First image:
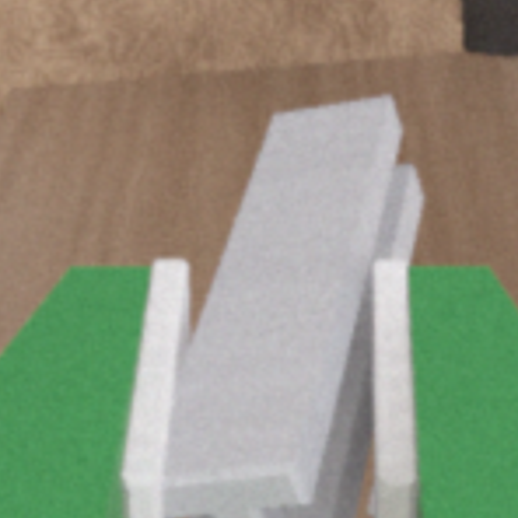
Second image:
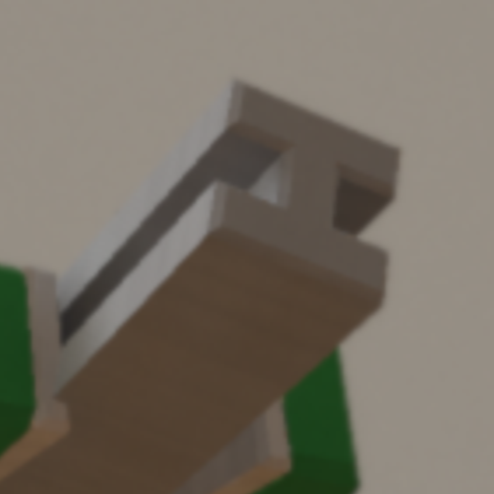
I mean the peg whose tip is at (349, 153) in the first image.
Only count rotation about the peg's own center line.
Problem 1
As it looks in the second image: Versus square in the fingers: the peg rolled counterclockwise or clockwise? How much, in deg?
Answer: Clockwise, 16°

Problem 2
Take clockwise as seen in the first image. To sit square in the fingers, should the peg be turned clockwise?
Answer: Yes

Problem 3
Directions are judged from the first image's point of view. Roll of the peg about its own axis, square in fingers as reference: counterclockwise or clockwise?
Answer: Counterclockwise
